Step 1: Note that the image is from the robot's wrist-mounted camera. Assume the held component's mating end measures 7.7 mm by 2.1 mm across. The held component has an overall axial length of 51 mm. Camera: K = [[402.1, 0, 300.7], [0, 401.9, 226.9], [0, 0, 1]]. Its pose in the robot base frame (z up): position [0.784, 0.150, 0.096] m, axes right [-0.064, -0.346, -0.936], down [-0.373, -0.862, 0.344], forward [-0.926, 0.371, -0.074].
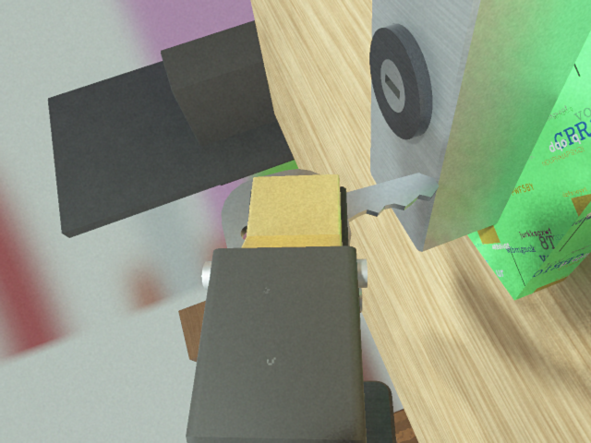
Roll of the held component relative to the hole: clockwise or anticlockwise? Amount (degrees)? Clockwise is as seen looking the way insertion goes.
clockwise, 8 deg

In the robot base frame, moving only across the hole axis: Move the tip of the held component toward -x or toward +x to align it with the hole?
+x

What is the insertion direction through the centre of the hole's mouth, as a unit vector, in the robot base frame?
[0.00, 0.00, -1.00]

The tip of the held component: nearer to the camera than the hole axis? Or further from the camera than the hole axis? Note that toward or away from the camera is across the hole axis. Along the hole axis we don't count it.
nearer

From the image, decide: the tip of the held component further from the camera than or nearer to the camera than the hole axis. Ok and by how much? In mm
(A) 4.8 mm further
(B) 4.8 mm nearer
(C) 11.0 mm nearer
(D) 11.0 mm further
C

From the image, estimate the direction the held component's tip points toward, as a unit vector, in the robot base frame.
[-0.06, -0.06, -1.00]

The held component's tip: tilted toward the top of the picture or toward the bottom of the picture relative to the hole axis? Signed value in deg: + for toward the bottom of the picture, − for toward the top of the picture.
5

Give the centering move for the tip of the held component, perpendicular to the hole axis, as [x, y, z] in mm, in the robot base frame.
[3.2, 28.6, 0.0]

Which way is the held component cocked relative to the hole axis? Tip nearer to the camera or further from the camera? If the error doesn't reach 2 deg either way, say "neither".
neither
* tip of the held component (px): [435, 184]
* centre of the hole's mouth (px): [392, 86]
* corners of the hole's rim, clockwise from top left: [385, 73], [400, 91], [399, 100], [385, 81]
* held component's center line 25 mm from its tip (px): [337, 211]
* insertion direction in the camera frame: [0.94, -0.34, 0.07]
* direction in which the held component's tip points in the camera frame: [0.96, -0.27, 0.11]
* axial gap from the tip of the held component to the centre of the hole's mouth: 1.6 mm
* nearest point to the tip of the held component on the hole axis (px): [386, 88]
